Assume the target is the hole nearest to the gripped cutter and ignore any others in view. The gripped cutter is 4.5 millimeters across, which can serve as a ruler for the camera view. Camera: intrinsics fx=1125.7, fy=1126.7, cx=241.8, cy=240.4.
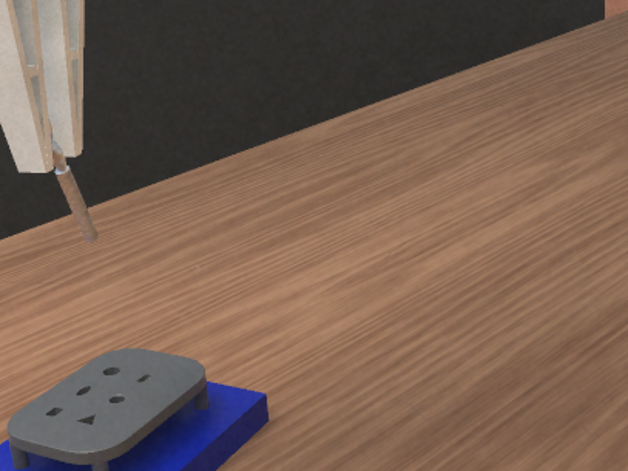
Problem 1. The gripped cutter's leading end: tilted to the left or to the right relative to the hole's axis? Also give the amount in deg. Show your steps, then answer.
Leading end at (91, 238)
30 mm back along its center line: (57, 159)
If it were straight, that would be at (77, 142)
The difference has a component of 21.6 px to the left
At about 3.49 px/mm, that's 21.6 / 3.49 = 6.2 mm
Its tail end leans asin(6.2 / 30) = 12° that way, so its leading end points to the right
Answer: 12 degrees right

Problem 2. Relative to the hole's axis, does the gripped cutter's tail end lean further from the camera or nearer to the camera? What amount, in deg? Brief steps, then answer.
If it were straight, the gripped cutter would be seen about 71° from end-on
It's seen about 55° from end-on
Its tail end leans 71 - 55 = 16° nearer to the camera, so its leading end points further from the camera
Answer: 16 degrees nearer

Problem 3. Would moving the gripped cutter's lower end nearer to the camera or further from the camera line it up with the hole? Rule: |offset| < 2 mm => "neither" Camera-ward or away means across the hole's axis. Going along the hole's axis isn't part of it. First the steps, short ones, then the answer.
Leading end at (91, 238), hole at (116, 398)
Gap along the axis ≈ 57.1 mm
Pushed straight in, it lands at (117, 404)
Its miss has a component of 6.2 px nearer to the camera
Scale that way ≈ 1.46 px/mm
Offset = 6.2 / 1.46 = 4.2 mm
Answer: Further
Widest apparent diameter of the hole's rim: 16 px
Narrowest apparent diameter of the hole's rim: 7 px
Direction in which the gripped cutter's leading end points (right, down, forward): [0.24, 0.75, 0.61]
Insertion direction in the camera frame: [0.10, 0.93, 0.35]
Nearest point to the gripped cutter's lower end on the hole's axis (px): (91, 233)
